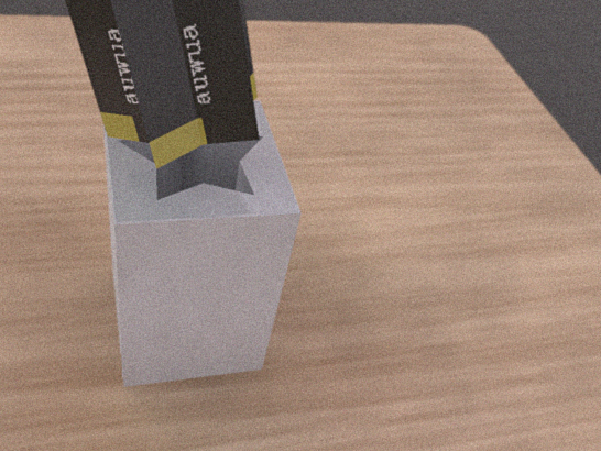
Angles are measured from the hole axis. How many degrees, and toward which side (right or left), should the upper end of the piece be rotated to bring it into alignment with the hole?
15° to the right

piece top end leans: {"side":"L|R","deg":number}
{"side":"L","deg":15}

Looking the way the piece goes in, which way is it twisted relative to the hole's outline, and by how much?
Counterclockwise, 7°

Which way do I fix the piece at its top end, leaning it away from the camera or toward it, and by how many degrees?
Toward the camera, 11°

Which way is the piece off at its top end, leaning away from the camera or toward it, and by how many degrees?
Away from the camera, 11°

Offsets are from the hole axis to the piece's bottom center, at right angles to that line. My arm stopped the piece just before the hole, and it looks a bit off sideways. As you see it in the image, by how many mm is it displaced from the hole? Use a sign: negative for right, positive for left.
+2.0 mm

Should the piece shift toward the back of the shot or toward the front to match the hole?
Toward the back
